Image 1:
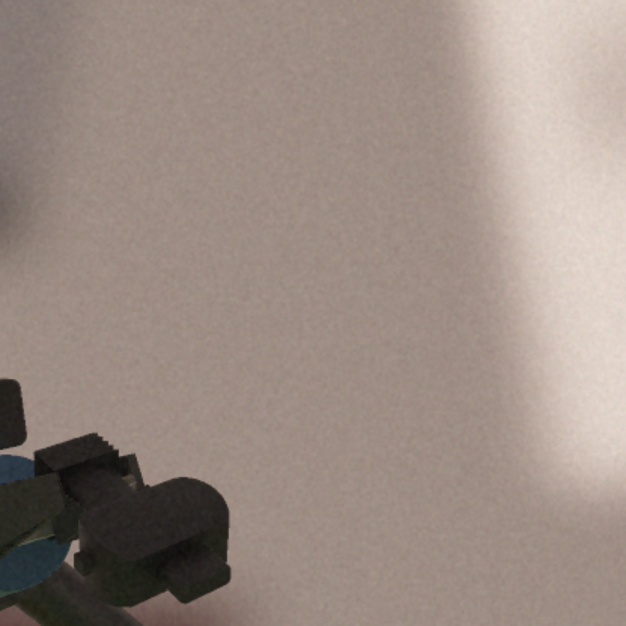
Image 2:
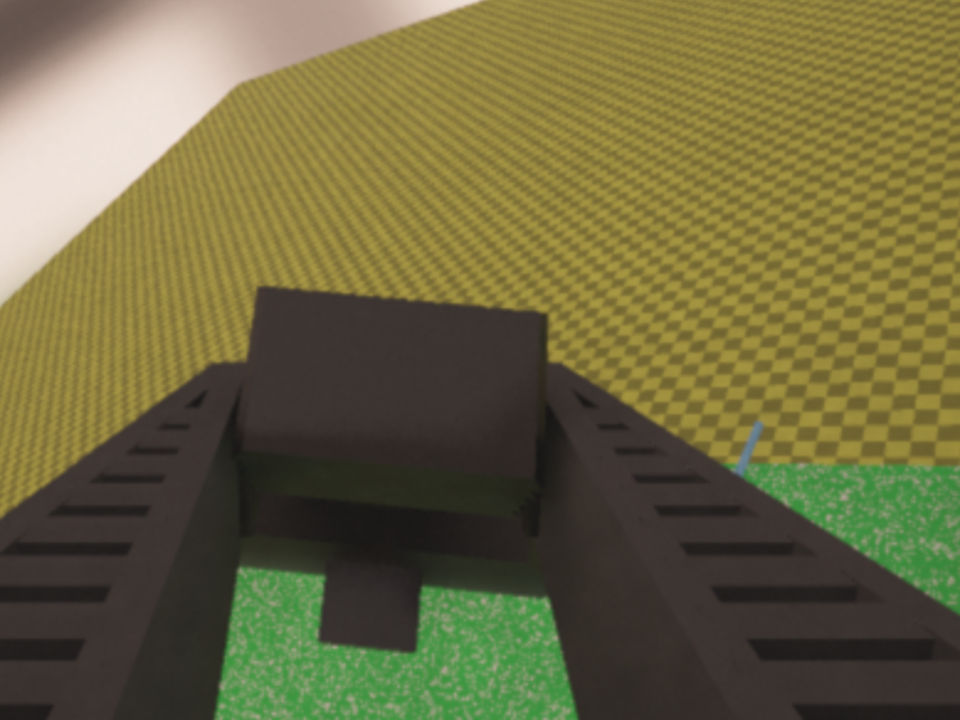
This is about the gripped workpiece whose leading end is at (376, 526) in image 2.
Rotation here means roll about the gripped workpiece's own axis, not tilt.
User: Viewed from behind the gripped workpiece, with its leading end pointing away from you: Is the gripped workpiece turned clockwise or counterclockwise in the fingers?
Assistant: clockwise
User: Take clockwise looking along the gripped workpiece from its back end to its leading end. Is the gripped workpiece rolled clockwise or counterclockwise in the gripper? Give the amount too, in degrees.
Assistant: clockwise, 5.8°
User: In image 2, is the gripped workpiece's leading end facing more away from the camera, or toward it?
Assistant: away
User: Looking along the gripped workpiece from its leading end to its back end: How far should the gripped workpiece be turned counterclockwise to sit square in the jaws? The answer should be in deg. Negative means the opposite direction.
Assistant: -5.8
